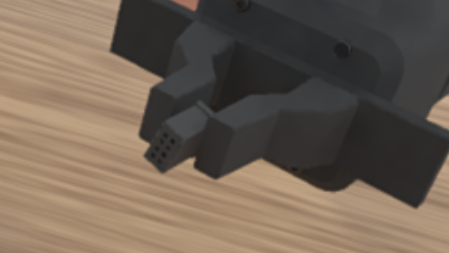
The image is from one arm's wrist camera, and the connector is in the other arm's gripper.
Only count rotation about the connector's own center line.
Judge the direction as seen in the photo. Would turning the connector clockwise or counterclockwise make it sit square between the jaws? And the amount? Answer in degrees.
counterclockwise, 16 degrees

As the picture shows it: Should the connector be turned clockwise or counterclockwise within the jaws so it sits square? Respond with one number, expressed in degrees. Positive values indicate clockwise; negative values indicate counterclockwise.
-16

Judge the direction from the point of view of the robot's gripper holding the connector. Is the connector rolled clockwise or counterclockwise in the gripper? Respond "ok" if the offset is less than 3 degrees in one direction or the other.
counterclockwise

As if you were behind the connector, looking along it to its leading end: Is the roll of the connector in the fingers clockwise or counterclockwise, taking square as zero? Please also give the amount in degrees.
counterclockwise, 16 degrees
